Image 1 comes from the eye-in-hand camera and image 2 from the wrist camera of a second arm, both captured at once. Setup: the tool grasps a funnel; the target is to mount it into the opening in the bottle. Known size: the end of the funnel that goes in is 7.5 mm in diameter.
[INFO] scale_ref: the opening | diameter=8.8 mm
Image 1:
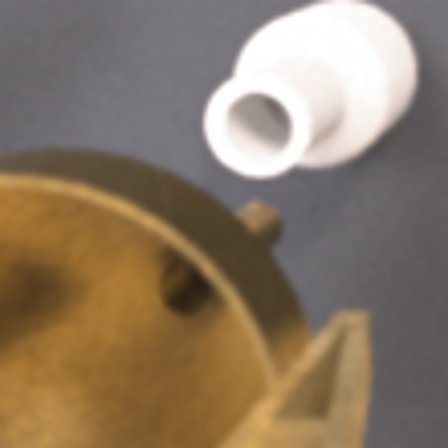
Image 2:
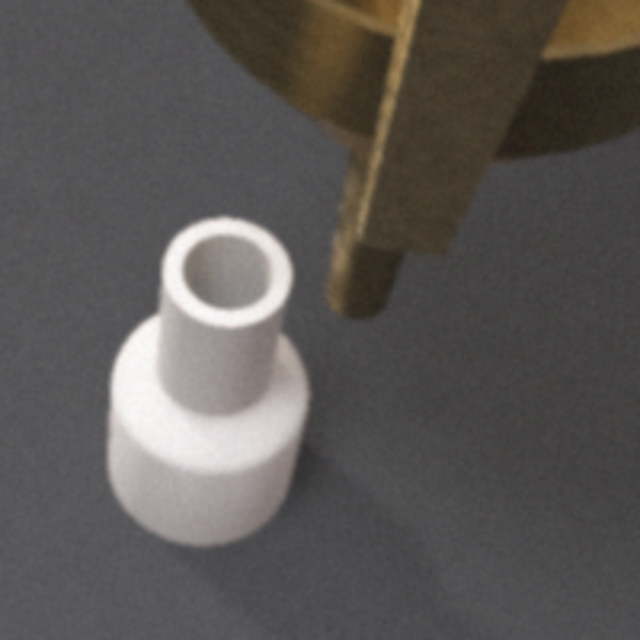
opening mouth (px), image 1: [258, 125]
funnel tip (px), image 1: [258, 226]
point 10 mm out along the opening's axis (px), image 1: [229, 143]
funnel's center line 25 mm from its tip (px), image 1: [180, 293]
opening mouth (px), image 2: [227, 271]
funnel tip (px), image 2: [357, 293]
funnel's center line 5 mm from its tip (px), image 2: [365, 263]
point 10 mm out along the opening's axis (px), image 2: [236, 210]
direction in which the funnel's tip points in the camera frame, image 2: [-0.04, 0.55, 0.84]
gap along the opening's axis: 0.6 mm
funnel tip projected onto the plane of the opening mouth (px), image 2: [356, 296]
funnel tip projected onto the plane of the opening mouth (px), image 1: [260, 225]

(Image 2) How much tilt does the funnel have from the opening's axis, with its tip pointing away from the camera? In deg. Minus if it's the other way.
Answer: 0
